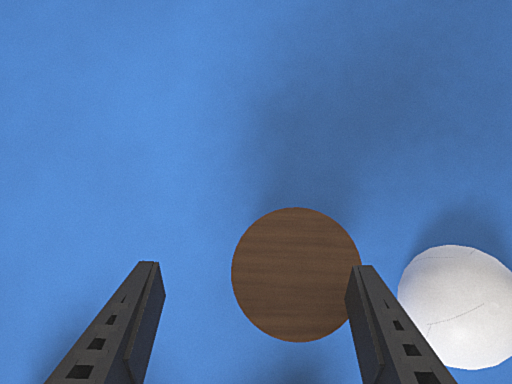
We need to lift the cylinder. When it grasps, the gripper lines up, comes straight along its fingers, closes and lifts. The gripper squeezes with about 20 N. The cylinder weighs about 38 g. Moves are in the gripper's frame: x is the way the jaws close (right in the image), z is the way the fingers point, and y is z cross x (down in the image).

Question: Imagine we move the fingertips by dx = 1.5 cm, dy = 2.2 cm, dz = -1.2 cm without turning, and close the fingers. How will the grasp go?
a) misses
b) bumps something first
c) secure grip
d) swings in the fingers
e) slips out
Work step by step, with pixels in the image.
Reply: Open fingertips: [213, 358] and [392, 361]
Their height above the table: 4.4 cm
Way in: clear.
Between the pads: nothing. They close 0.4 cm short of it.
Answer: a

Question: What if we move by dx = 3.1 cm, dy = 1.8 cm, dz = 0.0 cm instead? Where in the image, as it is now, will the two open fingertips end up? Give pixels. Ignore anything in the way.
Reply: [266, 316] and [434, 320]

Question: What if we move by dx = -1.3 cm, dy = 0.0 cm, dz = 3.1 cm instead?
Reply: [146, 212] and [297, 215]

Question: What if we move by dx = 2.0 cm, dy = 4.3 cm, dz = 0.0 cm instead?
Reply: [234, 357] and [383, 360]

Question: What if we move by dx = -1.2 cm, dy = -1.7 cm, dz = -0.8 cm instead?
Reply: [99, 256] and [317, 261]

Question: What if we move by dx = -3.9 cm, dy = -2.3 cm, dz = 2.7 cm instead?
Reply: [50, 162] and [222, 165]
